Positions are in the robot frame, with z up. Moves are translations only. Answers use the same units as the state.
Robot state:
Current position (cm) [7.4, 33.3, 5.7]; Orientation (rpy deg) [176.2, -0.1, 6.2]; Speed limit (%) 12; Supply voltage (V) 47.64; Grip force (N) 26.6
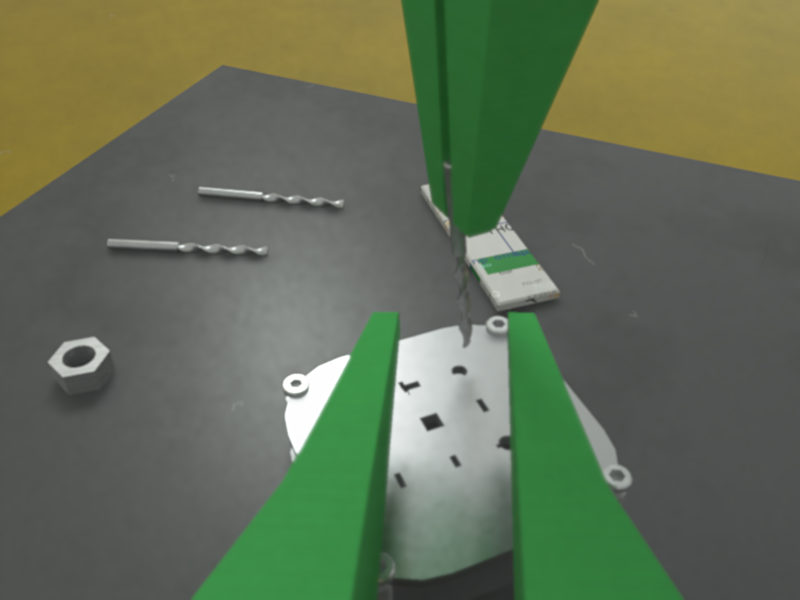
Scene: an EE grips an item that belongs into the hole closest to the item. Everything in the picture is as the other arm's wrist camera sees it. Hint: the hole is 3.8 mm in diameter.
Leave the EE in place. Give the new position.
[7.4, 33.3, 5.7]

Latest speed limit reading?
12%

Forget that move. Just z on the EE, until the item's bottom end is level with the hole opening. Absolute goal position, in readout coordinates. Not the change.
[7.4, 33.3, 5.1]
